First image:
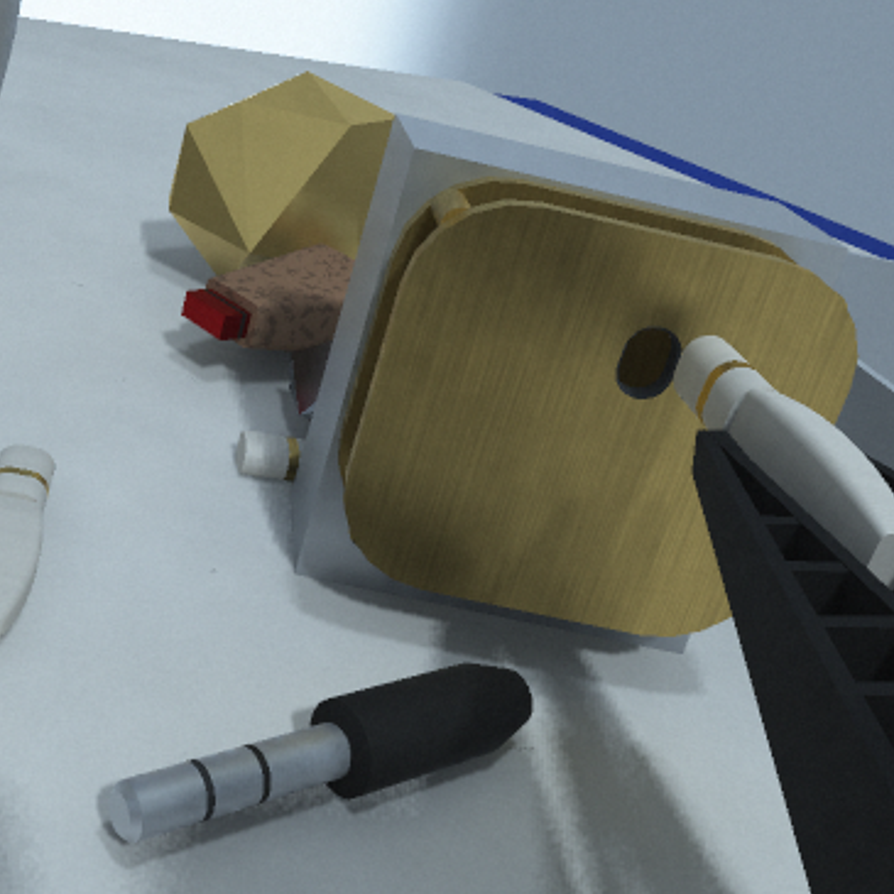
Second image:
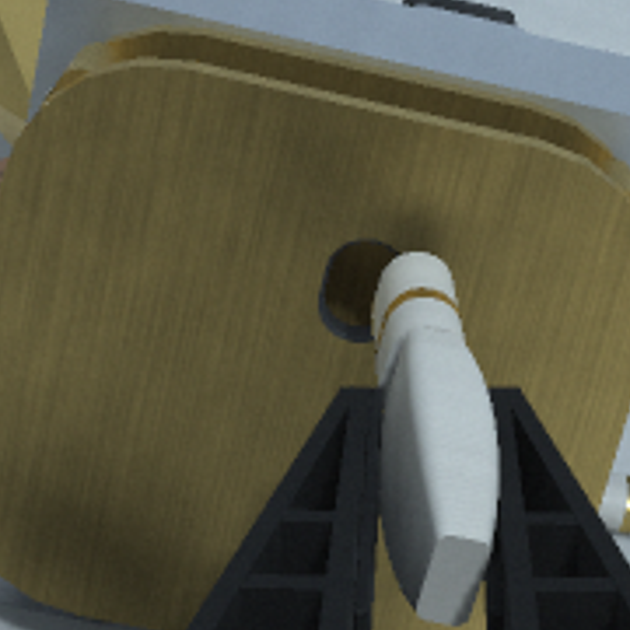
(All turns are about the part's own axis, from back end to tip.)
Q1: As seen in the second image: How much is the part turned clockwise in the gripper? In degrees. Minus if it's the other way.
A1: +15
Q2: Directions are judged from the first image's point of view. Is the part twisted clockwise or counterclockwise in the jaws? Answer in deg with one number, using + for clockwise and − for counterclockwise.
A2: +15
